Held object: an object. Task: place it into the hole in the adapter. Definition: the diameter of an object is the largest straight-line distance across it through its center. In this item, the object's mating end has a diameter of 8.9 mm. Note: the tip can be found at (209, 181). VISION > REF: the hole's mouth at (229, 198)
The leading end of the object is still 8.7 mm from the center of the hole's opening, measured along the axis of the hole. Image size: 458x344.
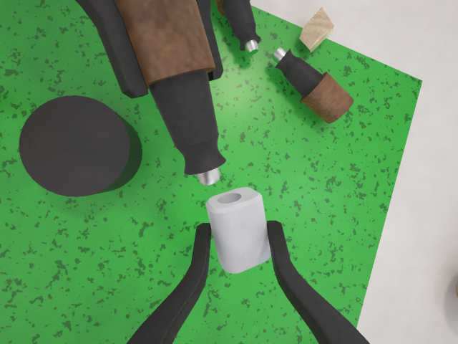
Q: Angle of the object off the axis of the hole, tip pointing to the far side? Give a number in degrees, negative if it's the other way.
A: 2
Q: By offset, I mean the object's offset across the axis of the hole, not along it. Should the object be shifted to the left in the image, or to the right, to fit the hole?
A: It should be shifted to the right.
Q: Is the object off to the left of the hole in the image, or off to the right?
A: It's off to the left.
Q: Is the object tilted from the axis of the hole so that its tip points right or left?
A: right
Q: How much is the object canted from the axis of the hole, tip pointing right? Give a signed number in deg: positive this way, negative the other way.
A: 4
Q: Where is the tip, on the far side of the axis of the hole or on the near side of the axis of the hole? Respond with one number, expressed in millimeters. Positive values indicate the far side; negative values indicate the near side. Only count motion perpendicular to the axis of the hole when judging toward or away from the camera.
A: -2
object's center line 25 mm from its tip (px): (188, 111)
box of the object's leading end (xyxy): [200, 176, 219, 185]
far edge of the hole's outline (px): (228, 193)
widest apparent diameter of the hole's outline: 24 px
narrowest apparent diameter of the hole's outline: 9 px
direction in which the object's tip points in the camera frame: [0.26, 0.91, 0.32]
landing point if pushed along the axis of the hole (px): (214, 203)
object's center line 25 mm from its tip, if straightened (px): (194, 110)
